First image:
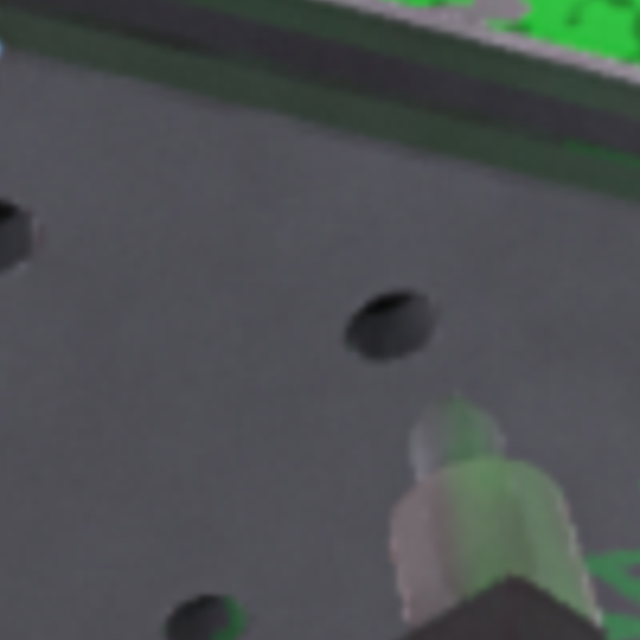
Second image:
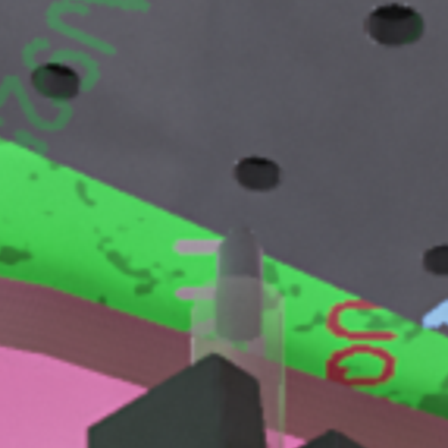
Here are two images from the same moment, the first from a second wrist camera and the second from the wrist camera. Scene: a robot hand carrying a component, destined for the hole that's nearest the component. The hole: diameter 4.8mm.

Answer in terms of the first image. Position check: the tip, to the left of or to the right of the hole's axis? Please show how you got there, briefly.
Tip at (445, 407), hole at (393, 328)
Gap along the axis ≈ 6.7 mm
Pushed straight in, it lands at (413, 313)
Its miss has a component of 23.8 px to the right
Scale that way ≈ 19.98 px/mm
Offset = 23.8 / 19.98 = 1.2 mm
=> Right
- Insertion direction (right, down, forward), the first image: [-0.17, -0.63, 0.76]
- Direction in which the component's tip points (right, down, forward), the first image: [-0.10, -0.59, 0.80]
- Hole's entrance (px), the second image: (257, 175)
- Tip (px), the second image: (240, 231)
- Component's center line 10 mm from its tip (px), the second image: (238, 320)
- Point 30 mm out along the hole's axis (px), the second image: (229, 441)
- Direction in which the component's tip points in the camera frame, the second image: [0.12, -0.76, 0.64]
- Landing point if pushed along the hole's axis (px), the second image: (246, 179)
